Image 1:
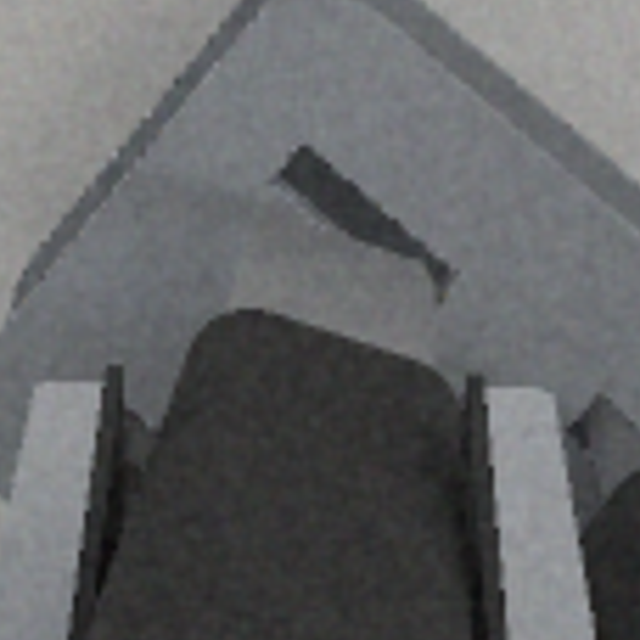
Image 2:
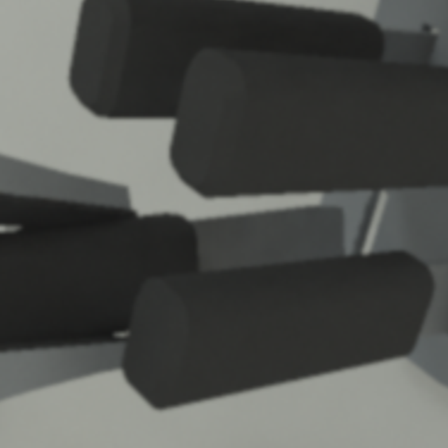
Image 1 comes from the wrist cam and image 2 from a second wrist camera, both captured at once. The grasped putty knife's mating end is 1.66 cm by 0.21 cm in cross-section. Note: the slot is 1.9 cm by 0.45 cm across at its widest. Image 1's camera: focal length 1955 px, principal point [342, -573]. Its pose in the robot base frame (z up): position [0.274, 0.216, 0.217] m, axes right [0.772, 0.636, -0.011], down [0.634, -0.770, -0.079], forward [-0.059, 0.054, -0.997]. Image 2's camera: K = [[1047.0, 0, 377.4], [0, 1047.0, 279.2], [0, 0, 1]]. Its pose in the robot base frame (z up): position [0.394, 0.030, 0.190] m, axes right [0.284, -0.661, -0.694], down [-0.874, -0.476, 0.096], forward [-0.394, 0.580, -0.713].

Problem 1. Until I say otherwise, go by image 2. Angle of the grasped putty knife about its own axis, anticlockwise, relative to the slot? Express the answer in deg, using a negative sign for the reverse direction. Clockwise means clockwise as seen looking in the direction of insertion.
23
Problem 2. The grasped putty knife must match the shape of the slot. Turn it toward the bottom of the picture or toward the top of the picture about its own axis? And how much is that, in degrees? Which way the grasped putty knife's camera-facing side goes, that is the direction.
down, 23°
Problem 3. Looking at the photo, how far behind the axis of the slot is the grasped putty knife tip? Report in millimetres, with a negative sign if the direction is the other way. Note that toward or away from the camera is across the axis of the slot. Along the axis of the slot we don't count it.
0.8
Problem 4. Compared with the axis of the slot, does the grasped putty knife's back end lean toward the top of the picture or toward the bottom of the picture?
down
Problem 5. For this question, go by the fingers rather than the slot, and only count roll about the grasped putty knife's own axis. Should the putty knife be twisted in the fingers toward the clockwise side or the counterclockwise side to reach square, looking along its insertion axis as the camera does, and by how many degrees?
the counterclockwise side, 15 degrees
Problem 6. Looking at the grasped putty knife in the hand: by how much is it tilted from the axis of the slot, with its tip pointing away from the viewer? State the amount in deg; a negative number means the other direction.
-1
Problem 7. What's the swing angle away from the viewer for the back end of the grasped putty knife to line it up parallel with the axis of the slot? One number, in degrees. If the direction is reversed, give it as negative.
-1
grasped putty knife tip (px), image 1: [344, 242]
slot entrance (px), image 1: [364, 229]
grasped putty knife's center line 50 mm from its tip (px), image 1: [307, 476]
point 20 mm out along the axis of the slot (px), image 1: [364, 308]
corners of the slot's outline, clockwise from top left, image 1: [302, 144], [458, 277], [427, 315], [271, 182]
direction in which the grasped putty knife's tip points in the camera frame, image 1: [0.05, 0.11, 0.99]
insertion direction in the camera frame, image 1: [0.01, 0.08, 1.00]
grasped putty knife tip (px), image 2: [342, 240]
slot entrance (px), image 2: [367, 229]
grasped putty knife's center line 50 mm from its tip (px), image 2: [141, 271]
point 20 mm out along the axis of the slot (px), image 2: [298, 235]
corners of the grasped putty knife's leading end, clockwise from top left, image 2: [340, 206], [343, 207], [345, 273], [342, 273]
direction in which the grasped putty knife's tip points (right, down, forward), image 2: [0.71, -0.14, 0.69]
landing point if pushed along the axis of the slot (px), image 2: [365, 238]
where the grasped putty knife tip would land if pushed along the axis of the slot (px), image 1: [345, 217]
